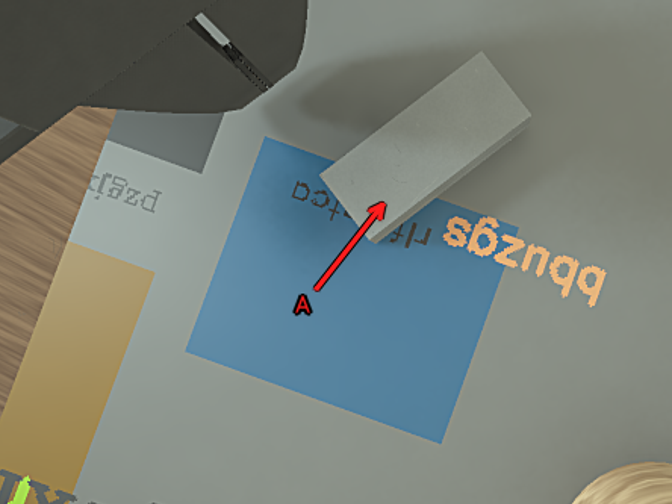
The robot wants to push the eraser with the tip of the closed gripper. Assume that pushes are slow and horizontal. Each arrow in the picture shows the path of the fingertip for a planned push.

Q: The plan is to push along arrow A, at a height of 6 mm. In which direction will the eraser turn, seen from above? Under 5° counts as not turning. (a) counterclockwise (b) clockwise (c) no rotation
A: c
